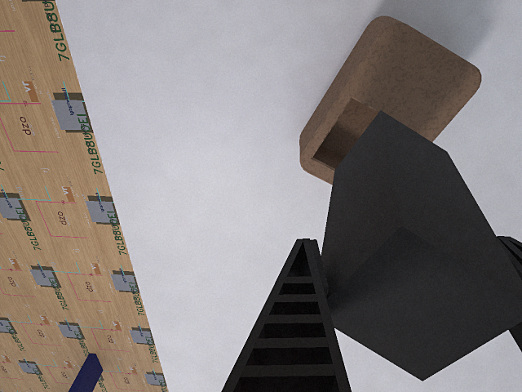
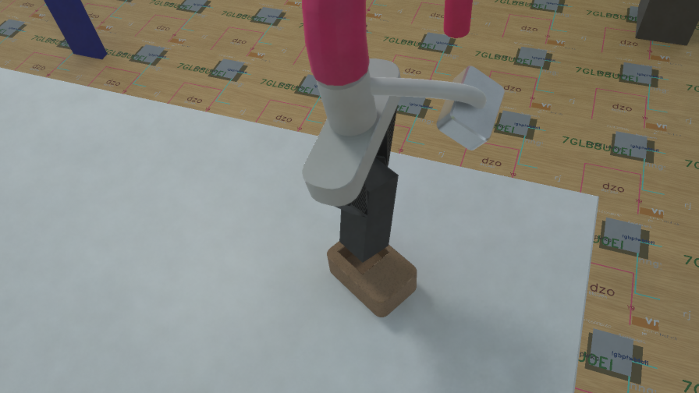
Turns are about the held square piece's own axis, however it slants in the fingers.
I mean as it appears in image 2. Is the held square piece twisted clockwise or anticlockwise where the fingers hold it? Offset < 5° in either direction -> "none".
clockwise

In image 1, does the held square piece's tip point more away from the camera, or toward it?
away
